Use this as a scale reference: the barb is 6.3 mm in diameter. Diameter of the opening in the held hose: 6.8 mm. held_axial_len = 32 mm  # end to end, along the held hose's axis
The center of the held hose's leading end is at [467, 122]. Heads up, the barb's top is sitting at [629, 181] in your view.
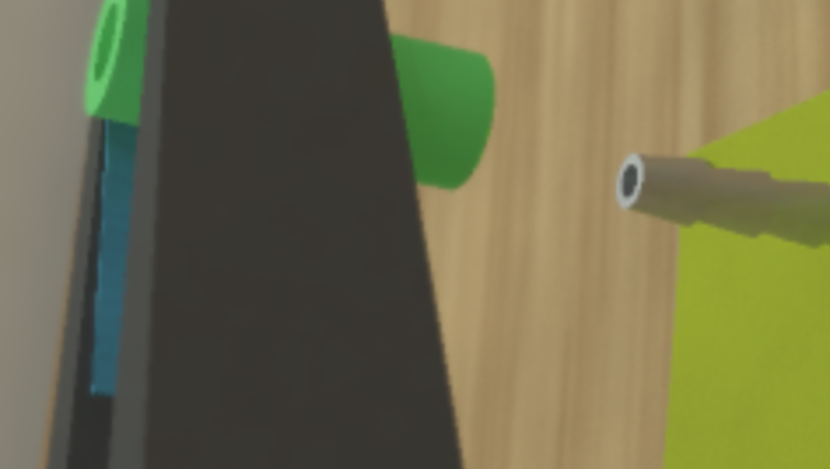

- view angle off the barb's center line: 64 deg
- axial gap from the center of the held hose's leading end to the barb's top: 17 mm
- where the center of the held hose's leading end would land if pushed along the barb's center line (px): [636, 155]
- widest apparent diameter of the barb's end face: 55 px
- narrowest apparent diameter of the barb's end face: 24 px
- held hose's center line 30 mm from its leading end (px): [132, 48]
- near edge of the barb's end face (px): [641, 183]

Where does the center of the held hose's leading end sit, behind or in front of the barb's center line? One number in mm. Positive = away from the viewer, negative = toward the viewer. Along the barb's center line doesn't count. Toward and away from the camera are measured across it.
0
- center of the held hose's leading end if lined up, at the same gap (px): [460, 149]
